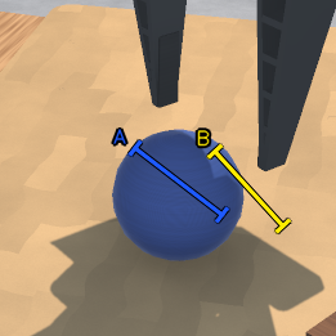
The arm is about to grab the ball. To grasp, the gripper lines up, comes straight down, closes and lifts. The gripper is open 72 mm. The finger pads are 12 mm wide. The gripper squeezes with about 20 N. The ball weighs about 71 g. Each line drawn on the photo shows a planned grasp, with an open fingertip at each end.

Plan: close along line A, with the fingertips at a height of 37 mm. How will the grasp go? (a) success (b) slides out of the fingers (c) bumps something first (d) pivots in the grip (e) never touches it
a
